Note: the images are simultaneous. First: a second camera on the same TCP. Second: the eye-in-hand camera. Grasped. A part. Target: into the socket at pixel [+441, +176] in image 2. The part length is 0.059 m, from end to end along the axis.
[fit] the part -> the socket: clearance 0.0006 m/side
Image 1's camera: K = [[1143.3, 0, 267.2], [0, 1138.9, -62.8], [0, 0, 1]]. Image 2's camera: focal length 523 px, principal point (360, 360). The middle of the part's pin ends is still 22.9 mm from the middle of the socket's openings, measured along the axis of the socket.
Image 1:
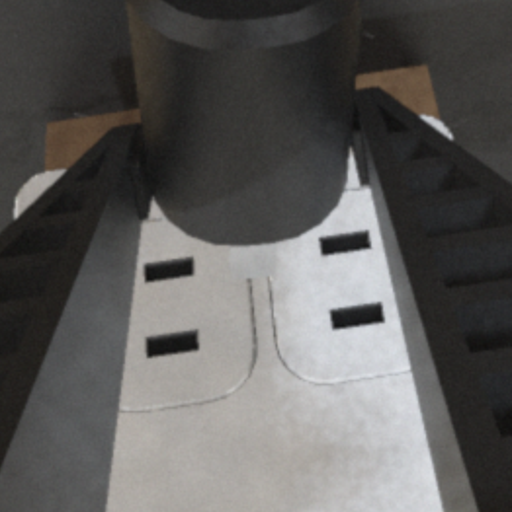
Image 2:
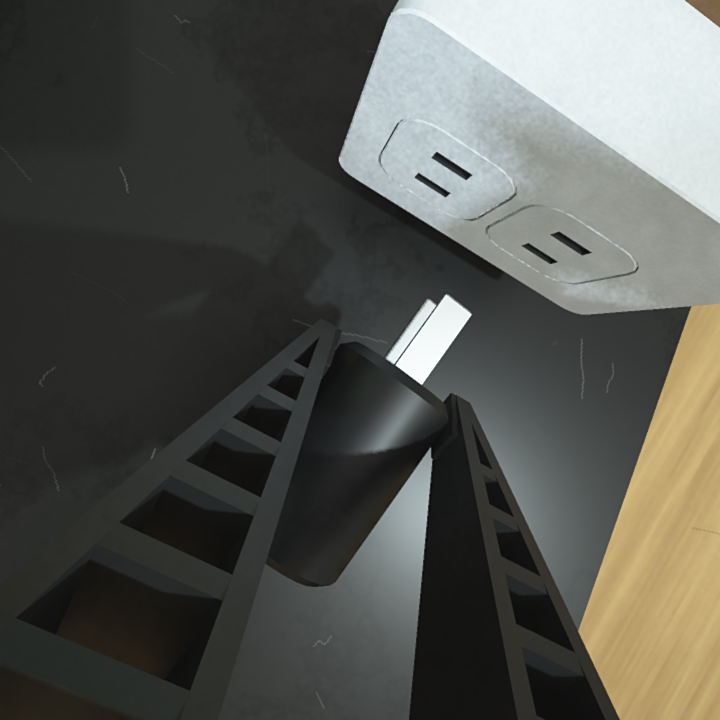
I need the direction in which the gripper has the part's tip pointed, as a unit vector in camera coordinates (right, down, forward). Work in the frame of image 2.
[0.58, -0.81, 0.05]
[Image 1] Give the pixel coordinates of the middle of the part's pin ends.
(249, 234)
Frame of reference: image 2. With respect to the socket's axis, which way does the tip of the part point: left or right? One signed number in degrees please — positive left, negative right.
-7
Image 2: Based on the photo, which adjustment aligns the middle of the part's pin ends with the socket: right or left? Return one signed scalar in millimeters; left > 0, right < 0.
13.9
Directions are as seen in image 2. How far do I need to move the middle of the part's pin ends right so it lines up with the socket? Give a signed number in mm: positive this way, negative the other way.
-13.9
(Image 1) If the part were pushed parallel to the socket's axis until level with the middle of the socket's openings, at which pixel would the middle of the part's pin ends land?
(268, 307)
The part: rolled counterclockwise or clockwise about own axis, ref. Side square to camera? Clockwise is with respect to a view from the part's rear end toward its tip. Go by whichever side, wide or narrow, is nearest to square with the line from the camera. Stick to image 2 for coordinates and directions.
clockwise
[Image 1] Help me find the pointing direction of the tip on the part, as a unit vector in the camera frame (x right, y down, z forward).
[0.00, 0.71, 0.70]
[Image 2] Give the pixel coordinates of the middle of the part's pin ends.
(448, 305)
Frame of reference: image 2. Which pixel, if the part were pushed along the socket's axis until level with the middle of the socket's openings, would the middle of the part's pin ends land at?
(501, 207)
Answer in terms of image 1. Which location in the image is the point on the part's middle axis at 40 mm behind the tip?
(245, 56)
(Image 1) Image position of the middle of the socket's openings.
(350, 278)
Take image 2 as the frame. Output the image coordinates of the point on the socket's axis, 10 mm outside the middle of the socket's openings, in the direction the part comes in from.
(418, 218)
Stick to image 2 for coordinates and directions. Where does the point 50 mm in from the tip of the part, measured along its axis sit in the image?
(302, 507)
